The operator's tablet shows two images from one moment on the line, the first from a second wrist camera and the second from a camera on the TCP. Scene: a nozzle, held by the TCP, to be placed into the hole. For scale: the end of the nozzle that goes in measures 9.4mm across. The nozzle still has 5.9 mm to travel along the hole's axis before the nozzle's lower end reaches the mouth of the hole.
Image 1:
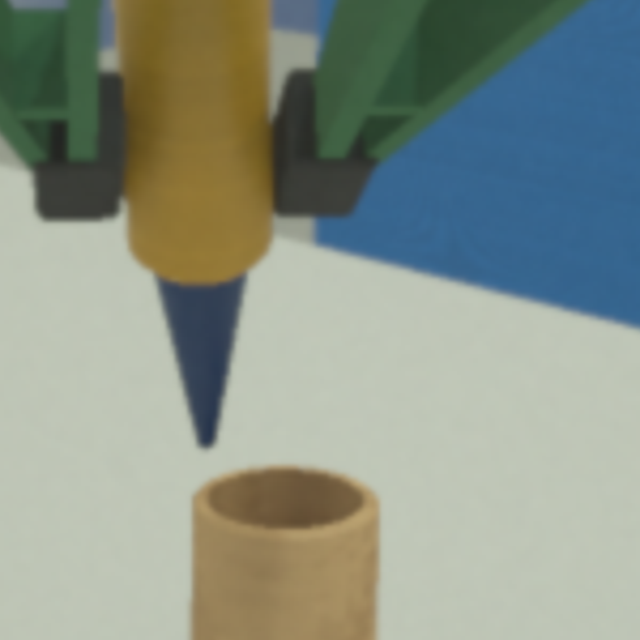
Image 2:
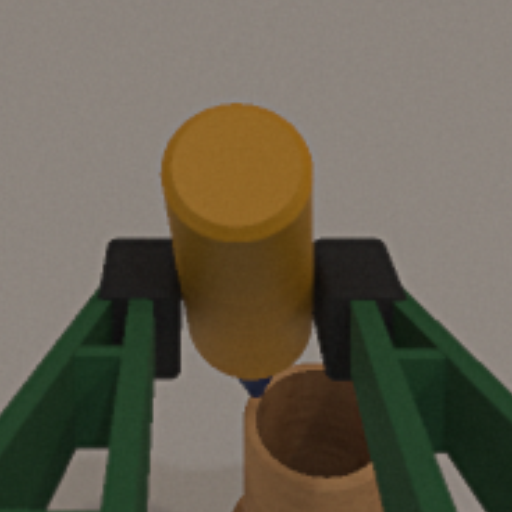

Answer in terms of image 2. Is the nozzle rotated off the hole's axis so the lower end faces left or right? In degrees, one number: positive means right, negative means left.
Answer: 1
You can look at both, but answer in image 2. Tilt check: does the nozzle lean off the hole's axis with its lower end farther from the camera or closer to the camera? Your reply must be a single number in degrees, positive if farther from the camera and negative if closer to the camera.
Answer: 21
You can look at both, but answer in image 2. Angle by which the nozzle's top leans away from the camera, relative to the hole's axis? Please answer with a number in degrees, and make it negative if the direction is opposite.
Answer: -21
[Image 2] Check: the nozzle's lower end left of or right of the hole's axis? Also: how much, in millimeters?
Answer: 7.6 mm left
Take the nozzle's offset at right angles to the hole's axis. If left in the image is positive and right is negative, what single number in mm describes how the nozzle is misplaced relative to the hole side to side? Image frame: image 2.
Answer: +7.6 mm
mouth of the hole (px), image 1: [285, 498]
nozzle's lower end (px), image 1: [206, 442]
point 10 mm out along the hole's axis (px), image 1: [286, 398]
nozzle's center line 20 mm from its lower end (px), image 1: [201, 272]
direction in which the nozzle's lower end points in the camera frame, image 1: [0.01, 0.84, 0.54]
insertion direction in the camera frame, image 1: [-0.01, 0.98, 0.20]
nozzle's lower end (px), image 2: [256, 390]
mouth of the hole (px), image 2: [320, 422]
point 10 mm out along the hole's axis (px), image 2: [323, 366]
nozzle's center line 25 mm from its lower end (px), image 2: [249, 313]
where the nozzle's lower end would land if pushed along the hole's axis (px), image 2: [255, 422]
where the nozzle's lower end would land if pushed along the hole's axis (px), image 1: [206, 500]
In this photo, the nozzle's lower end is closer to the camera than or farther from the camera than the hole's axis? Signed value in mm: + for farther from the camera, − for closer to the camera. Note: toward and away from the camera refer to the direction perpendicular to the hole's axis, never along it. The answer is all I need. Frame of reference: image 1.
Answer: -0.8
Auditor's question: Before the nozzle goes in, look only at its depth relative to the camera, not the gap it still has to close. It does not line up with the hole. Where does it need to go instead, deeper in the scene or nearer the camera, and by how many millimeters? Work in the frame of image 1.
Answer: Deeper in the scene, 0.8 mm
